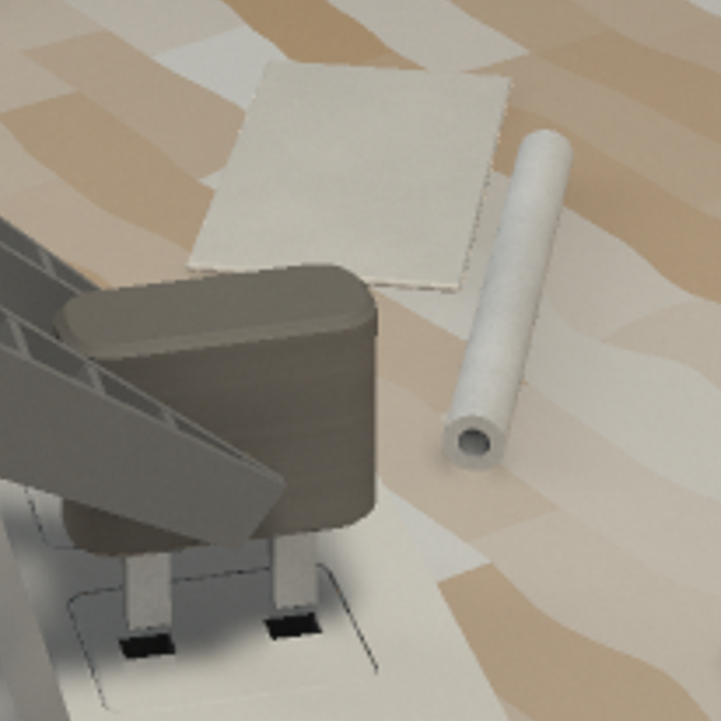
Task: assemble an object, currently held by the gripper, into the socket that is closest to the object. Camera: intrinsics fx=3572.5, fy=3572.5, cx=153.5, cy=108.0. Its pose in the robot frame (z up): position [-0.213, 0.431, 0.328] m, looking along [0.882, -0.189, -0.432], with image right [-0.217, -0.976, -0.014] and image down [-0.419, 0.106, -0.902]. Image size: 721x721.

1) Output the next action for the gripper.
It's lined up and straight, so slide it straight in.
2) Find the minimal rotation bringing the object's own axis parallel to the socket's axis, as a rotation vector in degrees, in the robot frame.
[0, 0, 0]
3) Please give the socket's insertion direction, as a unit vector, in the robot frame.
[0.00, 0.00, -1.00]
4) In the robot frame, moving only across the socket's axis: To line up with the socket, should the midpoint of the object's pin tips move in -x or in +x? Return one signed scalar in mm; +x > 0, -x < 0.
0.0
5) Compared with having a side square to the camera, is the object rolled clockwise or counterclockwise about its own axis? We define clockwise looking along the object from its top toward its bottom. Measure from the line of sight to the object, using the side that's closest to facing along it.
counterclockwise
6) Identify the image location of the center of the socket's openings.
[220, 636]
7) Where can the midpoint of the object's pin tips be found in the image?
[220, 611]
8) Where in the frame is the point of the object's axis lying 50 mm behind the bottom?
[215, 312]
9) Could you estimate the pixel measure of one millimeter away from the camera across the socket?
3.8
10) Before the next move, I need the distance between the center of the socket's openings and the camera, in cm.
53.1 cm
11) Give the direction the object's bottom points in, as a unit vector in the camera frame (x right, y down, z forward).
[0.02, 0.90, 0.43]
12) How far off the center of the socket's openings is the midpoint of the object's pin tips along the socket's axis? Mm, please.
4.3 mm
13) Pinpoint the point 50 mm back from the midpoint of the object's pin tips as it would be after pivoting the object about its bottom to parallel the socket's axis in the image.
[218, 312]
